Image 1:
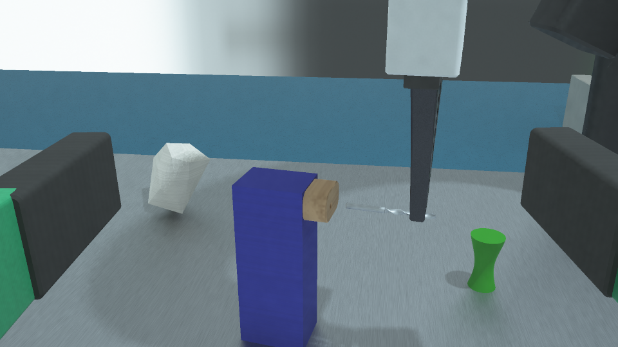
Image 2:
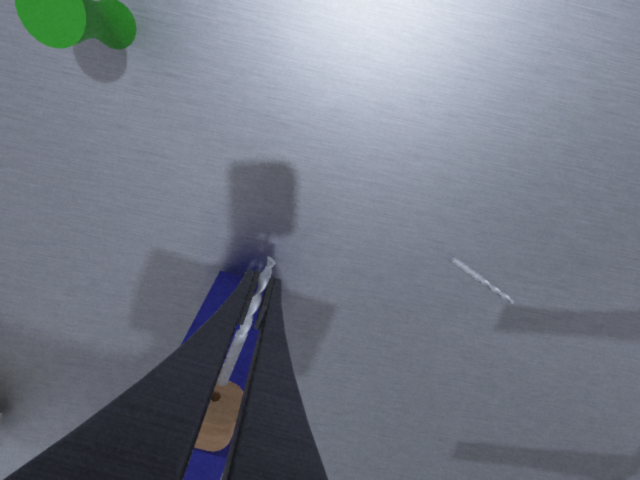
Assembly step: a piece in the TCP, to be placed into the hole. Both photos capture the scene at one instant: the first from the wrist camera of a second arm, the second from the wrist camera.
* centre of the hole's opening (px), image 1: x=330, y=206
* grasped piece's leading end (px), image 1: x=346, y=205
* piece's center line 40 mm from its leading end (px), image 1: x=417, y=214
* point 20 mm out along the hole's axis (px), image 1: x=365, y=210
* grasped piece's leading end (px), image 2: x=221, y=382
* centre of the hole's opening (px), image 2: x=214, y=396
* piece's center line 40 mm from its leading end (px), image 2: x=260, y=287
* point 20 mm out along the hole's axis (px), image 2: x=229, y=353
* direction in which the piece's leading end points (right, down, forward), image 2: [-0.38, 0.84, 0.38]
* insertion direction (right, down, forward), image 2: [-0.34, 0.86, 0.38]
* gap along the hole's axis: 0.9 cm
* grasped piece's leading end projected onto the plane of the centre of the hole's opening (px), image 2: x=215, y=401
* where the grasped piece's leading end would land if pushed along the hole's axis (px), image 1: x=330, y=203

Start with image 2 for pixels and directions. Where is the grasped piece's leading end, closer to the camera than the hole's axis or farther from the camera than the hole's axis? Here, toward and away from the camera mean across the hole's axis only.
closer

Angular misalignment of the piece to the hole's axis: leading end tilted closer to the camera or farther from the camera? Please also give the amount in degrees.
0 degrees

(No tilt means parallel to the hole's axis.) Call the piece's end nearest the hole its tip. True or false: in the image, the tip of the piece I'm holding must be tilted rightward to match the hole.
True

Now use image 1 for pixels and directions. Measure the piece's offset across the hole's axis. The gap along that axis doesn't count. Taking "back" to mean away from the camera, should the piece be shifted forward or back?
back

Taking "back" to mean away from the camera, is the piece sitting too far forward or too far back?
too far forward

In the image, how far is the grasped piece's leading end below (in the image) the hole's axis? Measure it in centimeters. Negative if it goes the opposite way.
-0.1

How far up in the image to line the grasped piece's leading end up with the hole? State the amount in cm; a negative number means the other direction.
-0.1
